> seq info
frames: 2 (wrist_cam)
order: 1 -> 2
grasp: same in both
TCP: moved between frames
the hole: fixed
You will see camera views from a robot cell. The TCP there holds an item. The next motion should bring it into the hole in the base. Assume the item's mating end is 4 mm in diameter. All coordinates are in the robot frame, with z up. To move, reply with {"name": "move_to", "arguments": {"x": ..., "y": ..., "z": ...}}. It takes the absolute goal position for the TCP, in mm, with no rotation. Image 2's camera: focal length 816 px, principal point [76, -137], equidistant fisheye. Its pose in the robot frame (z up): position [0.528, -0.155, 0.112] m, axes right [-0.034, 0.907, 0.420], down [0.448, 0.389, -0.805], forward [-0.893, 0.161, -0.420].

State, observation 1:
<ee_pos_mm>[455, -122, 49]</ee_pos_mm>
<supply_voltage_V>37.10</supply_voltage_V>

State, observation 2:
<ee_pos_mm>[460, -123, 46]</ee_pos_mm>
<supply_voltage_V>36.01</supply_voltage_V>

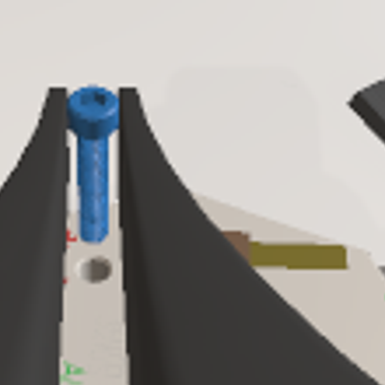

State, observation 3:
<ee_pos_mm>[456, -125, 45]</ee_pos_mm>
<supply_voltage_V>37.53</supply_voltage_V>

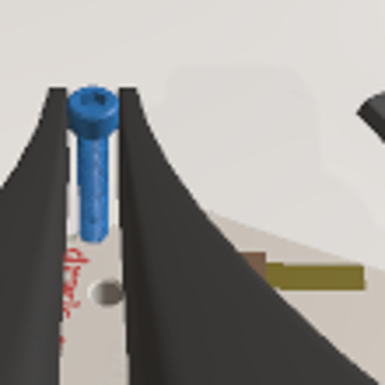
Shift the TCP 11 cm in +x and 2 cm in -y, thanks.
{"name": "move_to", "arguments": {"x": 566, "y": -145, "z": 45}}

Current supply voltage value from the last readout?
37.53 V
